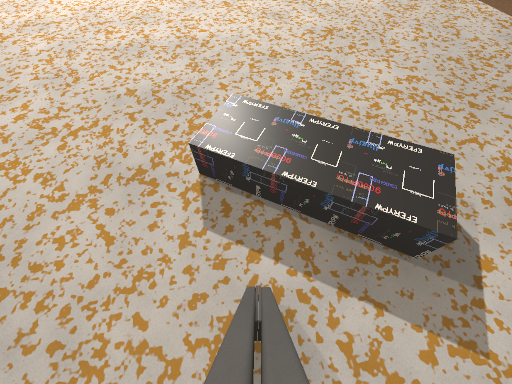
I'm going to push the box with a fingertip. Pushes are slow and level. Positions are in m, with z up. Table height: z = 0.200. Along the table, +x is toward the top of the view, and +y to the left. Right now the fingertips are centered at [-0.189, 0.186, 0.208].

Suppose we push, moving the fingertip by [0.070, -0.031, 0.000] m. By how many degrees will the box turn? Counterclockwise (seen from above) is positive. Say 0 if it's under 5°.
0

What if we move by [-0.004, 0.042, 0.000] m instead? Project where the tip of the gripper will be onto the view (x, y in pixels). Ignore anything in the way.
[173, 303]
